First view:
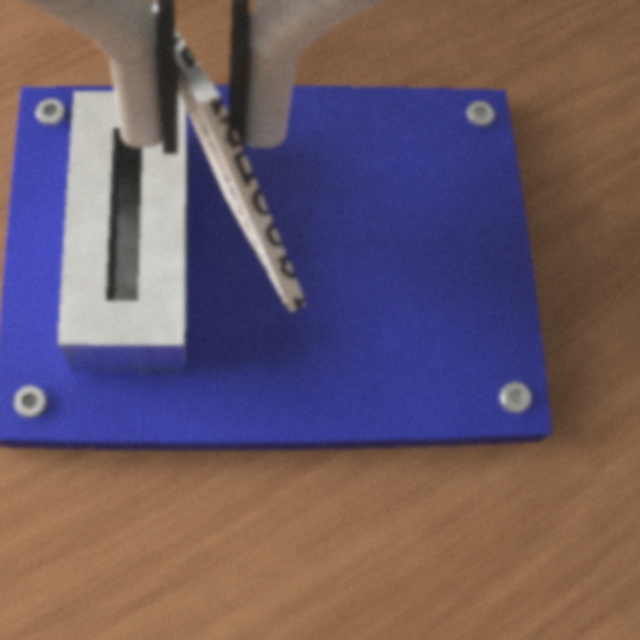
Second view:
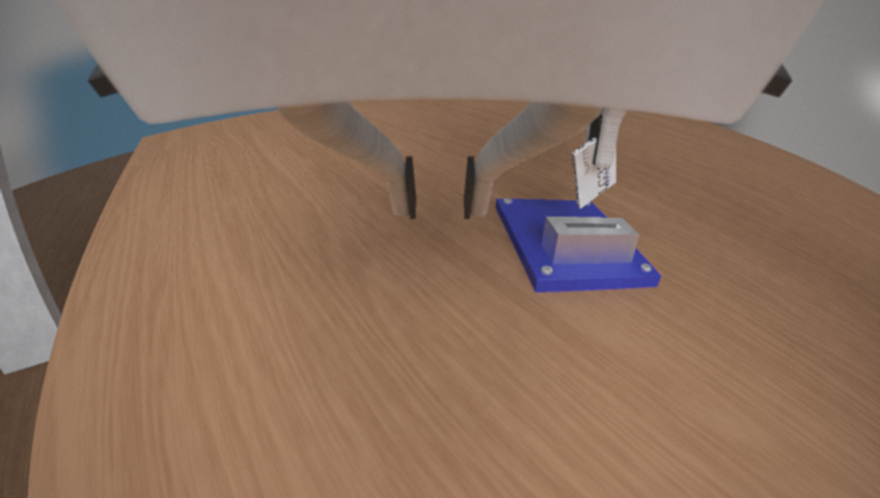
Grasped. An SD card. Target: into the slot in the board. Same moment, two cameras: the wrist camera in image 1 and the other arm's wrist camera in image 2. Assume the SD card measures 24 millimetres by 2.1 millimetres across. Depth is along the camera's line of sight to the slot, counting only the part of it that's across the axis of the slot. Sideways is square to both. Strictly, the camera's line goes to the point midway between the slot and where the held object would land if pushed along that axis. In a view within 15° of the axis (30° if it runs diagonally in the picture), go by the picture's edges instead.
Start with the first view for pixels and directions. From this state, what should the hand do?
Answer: Swing the SD card's rear end 19° to the right and 23° toward the viewer, pivoting on its leading end. Roll it 22° clockwise, as seen from its rear end. Shift the SD card 18.1 mm to the left and 9.3 mm away from the viewer. Then guide it straight in.

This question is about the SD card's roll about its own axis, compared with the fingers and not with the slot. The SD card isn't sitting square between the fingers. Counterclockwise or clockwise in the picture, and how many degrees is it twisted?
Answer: Counterclockwise, 18°

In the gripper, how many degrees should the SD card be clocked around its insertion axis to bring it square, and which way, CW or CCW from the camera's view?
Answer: 18° CW
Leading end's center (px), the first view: (264, 249)
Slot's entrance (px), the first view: (125, 210)
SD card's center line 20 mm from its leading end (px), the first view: (212, 129)
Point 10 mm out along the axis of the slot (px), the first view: (119, 177)
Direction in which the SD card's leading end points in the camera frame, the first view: [0.33, 0.69, 0.64]
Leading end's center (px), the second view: (597, 194)
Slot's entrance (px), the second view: (593, 225)
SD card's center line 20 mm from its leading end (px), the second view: (595, 161)
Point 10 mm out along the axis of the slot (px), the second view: (598, 203)
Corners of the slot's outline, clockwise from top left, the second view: (563, 222), (617, 223), (621, 228), (567, 227)
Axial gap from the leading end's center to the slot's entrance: 7.2 mm
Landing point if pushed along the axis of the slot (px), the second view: (594, 208)
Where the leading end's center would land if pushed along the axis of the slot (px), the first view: (261, 270)
